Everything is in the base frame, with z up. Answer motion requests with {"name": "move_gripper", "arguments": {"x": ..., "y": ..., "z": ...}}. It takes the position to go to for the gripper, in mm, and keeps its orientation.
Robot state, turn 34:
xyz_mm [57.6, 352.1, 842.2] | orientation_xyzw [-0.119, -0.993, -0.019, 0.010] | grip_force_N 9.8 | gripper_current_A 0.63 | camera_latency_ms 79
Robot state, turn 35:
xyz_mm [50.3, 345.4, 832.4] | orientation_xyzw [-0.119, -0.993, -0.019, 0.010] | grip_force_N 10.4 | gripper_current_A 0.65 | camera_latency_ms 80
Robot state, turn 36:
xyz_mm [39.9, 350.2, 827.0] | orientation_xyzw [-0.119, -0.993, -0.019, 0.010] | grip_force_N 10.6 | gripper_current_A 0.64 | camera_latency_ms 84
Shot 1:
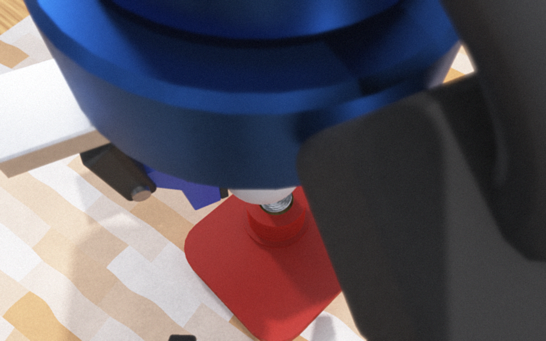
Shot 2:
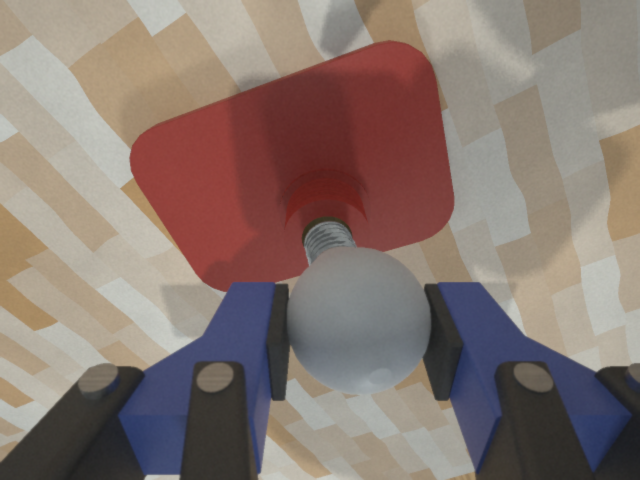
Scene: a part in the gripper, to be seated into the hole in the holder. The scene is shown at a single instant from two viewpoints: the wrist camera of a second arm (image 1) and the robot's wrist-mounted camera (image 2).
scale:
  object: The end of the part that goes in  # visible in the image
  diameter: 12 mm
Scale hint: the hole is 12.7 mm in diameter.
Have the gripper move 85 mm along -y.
{"name": "move_gripper", "arguments": {"x": 39.9, "y": 265.2, "z": 827.0}}
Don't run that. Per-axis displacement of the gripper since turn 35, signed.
[-10.4, 4.8, -5.4]
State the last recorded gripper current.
0.64 A
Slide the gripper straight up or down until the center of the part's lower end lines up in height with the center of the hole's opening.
{"name": "move_gripper", "arguments": {"x": 39.9, "y": 350.2, "z": 826.0}}
